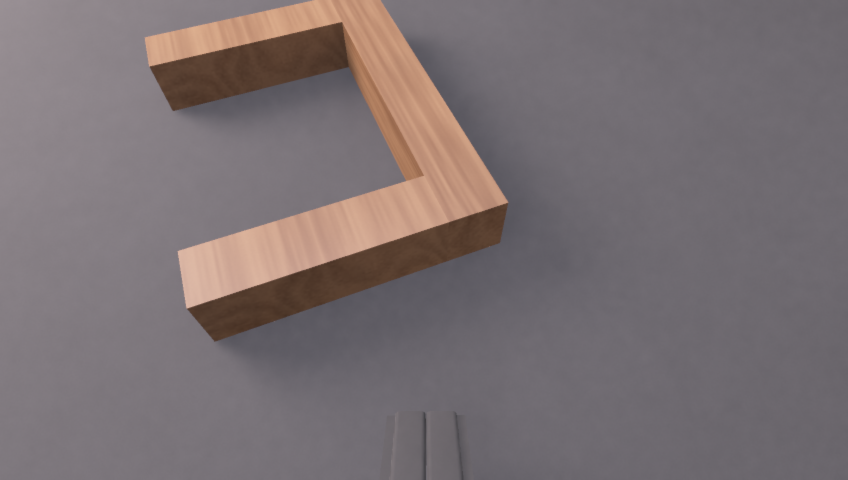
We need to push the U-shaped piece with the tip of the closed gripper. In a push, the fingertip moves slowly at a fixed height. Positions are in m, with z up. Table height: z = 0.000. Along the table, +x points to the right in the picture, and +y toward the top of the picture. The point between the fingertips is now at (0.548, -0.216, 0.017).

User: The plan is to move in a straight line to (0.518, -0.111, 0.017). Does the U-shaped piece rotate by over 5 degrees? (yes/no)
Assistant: no

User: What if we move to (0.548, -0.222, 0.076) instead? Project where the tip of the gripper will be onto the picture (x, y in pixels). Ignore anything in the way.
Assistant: (425, 395)

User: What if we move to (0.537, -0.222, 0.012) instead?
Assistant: (392, 457)

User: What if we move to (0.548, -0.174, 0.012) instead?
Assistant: (425, 322)

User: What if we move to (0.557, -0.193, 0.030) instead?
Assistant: (454, 352)
